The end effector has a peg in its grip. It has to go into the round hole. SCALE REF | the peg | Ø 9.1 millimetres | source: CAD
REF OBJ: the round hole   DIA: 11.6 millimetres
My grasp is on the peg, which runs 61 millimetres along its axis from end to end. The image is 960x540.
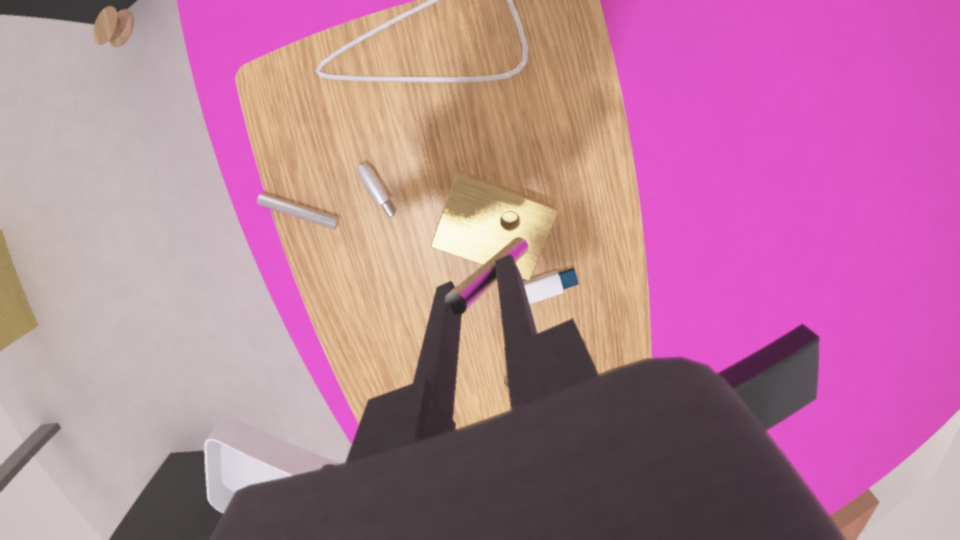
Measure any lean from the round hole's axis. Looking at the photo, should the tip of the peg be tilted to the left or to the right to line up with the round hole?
To the left.
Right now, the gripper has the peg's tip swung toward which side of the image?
Right
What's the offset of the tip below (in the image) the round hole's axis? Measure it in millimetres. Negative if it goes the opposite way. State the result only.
-1.3
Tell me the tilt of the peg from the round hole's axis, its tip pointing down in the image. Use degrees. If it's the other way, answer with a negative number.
-5
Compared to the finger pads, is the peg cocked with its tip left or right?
right
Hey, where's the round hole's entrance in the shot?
(510, 221)
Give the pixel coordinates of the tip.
(519, 245)
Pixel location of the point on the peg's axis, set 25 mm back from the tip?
(497, 265)
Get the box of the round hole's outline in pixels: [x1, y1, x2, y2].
[500, 212, 519, 230]
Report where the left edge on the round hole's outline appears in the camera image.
(500, 221)
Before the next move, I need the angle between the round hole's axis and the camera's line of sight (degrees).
14
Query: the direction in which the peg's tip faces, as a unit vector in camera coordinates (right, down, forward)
[0.45, -0.39, 0.80]
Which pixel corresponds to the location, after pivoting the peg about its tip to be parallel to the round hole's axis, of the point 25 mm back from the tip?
(526, 262)
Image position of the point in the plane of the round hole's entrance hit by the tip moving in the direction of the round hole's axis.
(509, 219)
